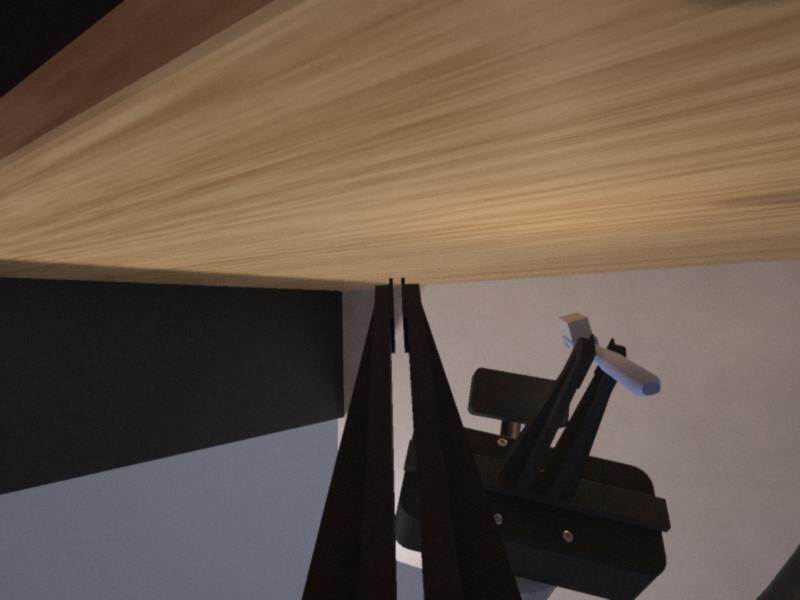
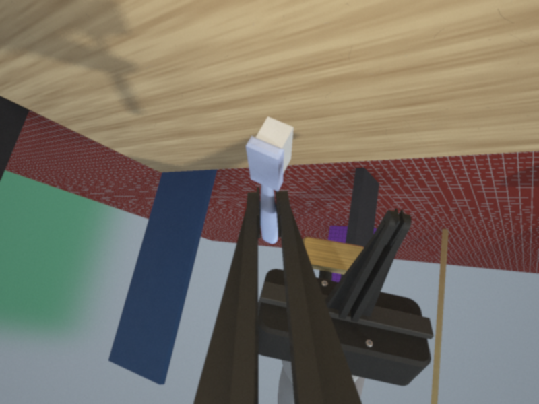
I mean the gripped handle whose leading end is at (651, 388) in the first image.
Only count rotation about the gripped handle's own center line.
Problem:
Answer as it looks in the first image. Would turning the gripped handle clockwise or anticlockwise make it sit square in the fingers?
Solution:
Clockwise
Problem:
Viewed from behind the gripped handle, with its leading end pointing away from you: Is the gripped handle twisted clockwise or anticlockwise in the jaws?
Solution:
Clockwise
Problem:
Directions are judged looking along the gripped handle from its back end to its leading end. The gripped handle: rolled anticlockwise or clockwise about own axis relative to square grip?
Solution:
Clockwise
